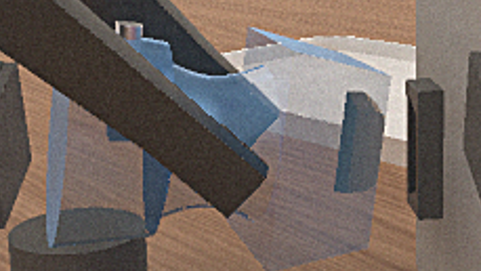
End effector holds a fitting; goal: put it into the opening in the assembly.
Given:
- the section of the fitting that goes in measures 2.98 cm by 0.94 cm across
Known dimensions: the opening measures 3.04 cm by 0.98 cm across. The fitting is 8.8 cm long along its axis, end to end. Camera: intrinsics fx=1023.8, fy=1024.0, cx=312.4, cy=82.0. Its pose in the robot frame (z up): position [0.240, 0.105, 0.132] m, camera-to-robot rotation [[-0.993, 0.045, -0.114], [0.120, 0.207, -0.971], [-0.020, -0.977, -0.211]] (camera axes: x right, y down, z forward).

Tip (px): [376, 147]
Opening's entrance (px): [411, 148]
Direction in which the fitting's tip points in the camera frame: [0.94, 0.05, 0.35]
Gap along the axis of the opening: 1.16 cm
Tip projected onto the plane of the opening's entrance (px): [416, 145]
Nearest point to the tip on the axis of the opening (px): [372, 150]
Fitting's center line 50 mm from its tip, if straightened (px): [198, 156]
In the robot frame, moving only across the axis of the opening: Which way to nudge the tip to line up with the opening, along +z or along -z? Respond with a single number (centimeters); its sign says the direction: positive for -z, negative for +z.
0.26
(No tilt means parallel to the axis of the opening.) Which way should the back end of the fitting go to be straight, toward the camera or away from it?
Away from the camera, by 14°.
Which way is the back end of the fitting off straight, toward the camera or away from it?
Toward the camera, by 14°.
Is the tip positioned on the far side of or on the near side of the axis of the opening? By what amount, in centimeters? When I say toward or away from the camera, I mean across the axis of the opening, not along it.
Hard to tell from this view: probably between 0.90 cm to the near side and 0.40 cm to the far side. A closer look or another angle would help.
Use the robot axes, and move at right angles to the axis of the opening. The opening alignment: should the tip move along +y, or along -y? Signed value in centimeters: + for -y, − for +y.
0.60
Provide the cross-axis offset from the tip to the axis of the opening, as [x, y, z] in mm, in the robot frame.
[0.0, -6.0, -2.6]
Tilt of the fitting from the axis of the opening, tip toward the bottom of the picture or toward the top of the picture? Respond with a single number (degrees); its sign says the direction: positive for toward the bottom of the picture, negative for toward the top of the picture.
5
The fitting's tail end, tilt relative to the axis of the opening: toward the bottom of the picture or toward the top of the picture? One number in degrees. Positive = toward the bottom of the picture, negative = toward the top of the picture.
-5
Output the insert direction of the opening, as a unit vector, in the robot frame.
[-1.00, 0.00, 0.00]
